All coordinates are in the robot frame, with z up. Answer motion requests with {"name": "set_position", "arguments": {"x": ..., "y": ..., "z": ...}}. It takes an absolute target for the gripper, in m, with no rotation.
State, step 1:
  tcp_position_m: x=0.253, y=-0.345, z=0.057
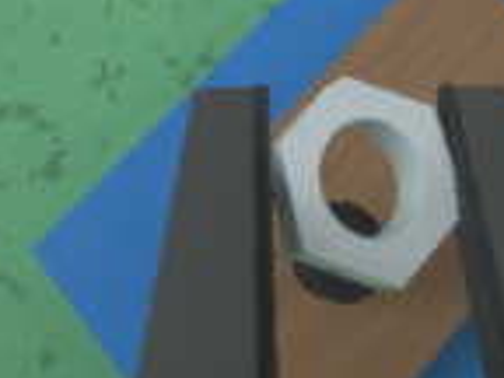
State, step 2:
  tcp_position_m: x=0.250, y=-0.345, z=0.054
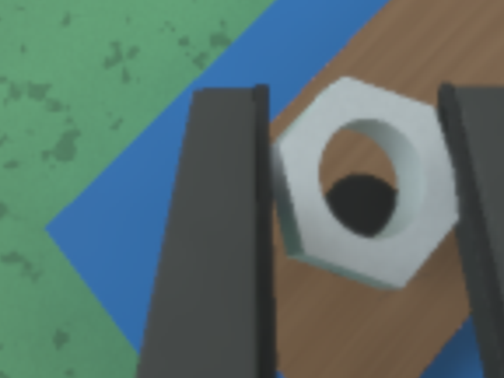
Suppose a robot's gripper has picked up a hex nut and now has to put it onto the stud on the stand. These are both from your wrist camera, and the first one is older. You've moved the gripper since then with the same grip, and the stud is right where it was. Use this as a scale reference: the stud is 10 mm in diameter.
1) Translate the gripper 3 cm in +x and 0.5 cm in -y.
{"name": "set_position", "arguments": {"x": 0.280, "y": -0.350, "z": 0.054}}

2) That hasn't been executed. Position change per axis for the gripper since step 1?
x=-0.003, y=0.000, z=-0.003
